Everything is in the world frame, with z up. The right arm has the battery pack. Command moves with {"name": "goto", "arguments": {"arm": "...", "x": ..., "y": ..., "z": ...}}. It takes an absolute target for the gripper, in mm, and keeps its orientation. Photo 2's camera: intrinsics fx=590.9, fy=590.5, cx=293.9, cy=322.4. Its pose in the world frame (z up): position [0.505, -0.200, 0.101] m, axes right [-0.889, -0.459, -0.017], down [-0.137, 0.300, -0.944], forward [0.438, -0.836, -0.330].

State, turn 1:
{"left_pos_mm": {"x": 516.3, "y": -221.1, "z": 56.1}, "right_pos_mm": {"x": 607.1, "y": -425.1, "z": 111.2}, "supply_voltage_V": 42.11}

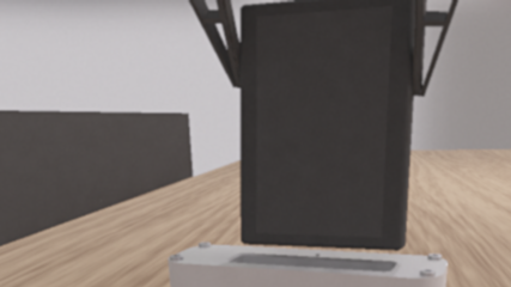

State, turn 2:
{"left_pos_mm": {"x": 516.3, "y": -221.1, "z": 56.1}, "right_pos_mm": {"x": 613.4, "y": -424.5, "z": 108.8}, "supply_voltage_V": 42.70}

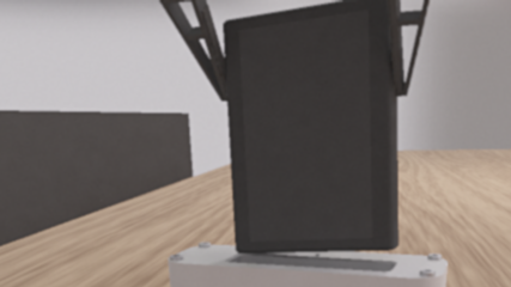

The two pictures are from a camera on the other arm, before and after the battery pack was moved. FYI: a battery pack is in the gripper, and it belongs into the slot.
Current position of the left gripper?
{"x": 516.3, "y": -221.1, "z": 56.1}

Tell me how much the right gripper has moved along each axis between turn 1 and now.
{"x": 6.3, "y": 0.6, "z": -2.4}
